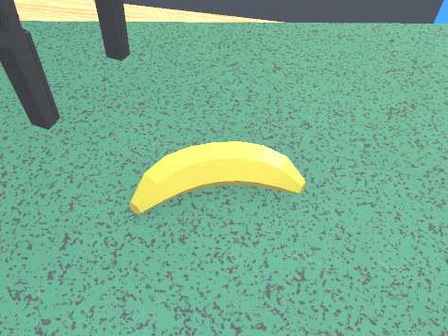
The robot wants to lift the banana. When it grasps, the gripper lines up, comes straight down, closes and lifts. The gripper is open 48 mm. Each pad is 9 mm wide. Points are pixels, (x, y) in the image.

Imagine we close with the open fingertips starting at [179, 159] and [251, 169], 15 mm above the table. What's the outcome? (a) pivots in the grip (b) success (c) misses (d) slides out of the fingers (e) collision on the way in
e
